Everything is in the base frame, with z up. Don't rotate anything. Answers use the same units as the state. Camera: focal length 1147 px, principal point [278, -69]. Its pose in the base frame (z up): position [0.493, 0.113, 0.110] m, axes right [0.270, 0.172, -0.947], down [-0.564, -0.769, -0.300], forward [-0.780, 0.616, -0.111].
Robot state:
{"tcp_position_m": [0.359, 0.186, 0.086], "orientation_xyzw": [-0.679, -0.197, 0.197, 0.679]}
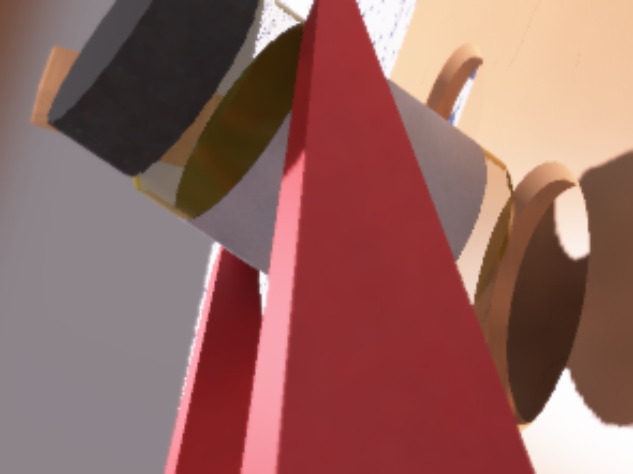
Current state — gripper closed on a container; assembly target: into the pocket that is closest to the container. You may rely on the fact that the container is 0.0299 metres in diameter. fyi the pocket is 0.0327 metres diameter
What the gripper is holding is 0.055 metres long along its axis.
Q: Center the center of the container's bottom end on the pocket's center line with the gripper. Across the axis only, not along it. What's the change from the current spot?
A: [0.000, -0.002, 0.000]
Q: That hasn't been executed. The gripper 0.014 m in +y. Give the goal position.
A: [0.359, 0.200, 0.086]
